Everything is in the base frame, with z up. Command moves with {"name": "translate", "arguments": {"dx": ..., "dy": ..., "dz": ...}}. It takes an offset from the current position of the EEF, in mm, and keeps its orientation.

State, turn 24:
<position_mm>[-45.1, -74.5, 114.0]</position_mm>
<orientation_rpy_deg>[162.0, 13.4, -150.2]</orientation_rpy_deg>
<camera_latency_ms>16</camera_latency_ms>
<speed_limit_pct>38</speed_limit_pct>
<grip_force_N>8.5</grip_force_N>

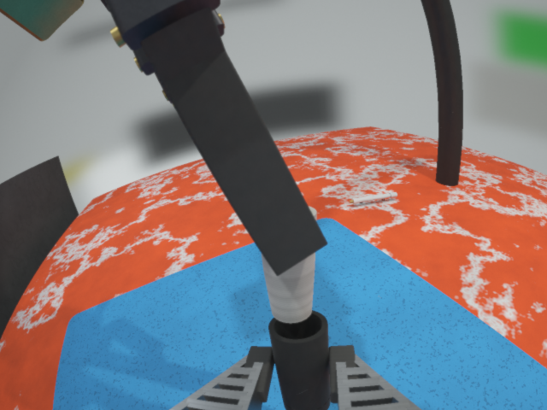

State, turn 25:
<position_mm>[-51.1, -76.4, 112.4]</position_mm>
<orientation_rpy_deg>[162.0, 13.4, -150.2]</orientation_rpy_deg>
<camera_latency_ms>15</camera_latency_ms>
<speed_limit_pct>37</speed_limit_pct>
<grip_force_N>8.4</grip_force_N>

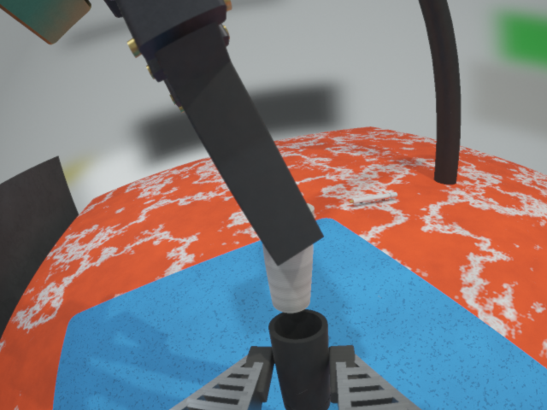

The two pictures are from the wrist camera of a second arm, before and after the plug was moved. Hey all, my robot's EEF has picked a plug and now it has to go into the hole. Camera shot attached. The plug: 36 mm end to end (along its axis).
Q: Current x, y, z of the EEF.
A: [-51.1, -76.4, 112.4]
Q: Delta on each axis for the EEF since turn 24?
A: [-6.0, -1.9, -1.6]
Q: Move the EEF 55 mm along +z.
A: {"name": "translate", "arguments": {"dx": 0.0, "dy": 0.0, "dz": 55.0}}
